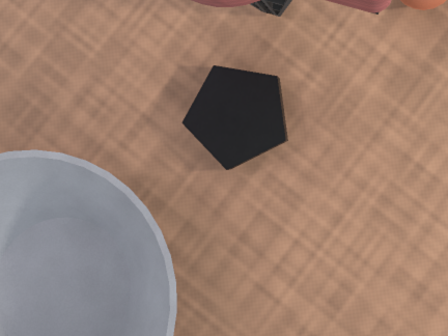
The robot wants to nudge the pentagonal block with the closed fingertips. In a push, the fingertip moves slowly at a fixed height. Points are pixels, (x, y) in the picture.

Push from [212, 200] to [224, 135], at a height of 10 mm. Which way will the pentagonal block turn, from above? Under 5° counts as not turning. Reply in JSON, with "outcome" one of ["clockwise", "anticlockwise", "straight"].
{"outcome": "straight"}
